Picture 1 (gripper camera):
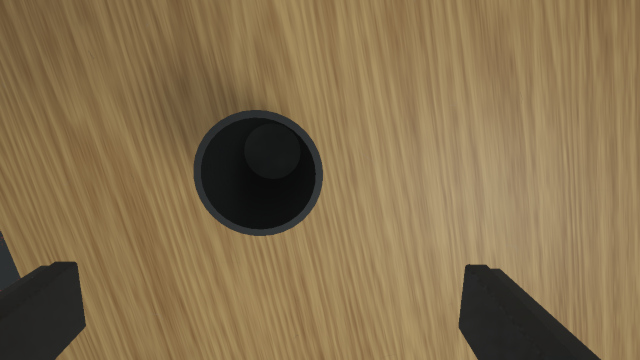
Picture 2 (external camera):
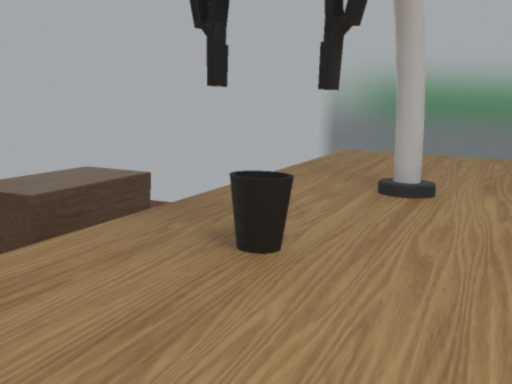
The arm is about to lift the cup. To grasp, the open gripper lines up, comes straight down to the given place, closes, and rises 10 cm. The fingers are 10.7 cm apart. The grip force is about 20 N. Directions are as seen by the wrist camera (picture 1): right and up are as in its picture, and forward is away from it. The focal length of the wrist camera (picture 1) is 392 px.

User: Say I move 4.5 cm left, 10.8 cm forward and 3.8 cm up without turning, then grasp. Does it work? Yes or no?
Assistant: No
